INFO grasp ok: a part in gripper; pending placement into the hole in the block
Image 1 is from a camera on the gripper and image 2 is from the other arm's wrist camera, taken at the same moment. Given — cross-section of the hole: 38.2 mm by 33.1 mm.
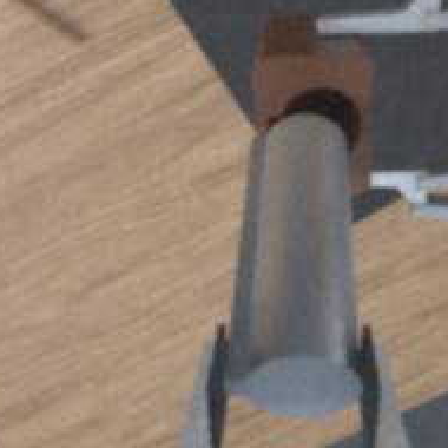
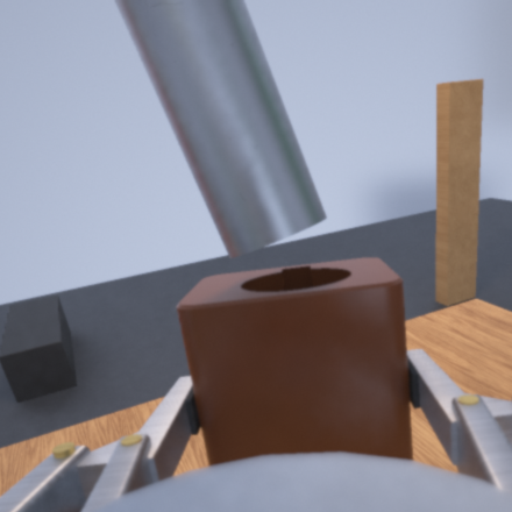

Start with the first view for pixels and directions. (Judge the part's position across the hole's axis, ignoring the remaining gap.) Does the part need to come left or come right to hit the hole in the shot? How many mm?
Right, 6.6 mm

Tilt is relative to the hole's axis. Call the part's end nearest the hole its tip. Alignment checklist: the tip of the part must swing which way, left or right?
left

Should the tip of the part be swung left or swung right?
It should be swung left.

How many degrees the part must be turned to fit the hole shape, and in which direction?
3° counterclockwise

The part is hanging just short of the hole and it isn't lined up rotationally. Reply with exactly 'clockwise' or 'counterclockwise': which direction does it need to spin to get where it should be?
counterclockwise

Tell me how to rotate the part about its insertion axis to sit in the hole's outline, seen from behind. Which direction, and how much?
Counterclockwise, 3 degrees

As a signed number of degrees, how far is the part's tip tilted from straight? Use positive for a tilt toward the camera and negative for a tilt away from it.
+15°

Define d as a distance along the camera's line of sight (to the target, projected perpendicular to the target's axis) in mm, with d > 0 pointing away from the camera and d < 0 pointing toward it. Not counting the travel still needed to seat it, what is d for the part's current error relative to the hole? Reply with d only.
3.8
